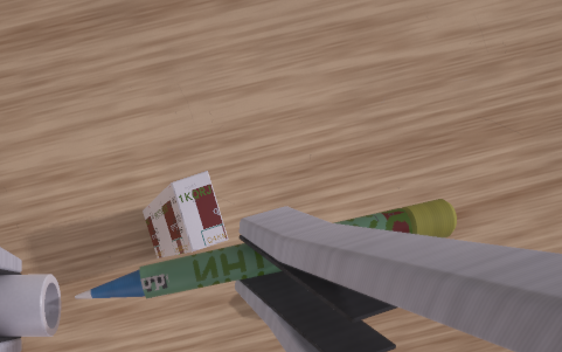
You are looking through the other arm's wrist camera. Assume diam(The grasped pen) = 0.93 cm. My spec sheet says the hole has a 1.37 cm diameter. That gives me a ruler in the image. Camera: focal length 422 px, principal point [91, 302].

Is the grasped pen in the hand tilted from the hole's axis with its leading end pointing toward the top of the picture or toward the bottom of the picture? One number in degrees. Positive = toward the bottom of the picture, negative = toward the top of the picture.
11
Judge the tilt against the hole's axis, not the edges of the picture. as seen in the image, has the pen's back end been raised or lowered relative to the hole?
it's been raised.
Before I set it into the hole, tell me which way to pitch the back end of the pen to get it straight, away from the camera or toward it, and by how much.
Away from the camera by 2°
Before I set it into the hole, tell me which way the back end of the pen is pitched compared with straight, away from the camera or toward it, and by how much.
Toward the camera by 2°
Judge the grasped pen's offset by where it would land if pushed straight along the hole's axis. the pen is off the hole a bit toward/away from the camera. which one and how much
away, 1.6 mm
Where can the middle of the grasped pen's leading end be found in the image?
[75, 297]
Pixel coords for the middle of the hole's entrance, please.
[52, 305]
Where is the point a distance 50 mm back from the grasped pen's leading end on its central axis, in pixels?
[252, 259]
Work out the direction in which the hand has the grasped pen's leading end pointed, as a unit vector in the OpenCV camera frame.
[-0.95, 0.20, 0.26]
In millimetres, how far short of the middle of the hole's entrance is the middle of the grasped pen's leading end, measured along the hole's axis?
6.6 mm
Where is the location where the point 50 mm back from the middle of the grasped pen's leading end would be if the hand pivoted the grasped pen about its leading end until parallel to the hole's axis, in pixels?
[255, 296]
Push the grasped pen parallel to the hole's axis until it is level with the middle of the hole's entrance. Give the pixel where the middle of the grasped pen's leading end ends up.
[53, 297]
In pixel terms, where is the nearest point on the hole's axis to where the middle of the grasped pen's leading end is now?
[73, 305]
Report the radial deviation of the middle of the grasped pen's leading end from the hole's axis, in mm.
2.9 mm
